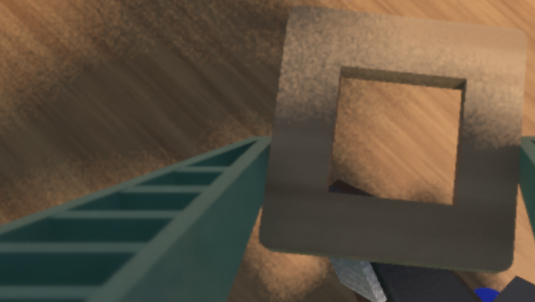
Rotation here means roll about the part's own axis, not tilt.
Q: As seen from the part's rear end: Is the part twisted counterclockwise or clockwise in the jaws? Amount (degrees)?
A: clockwise, 5.4°
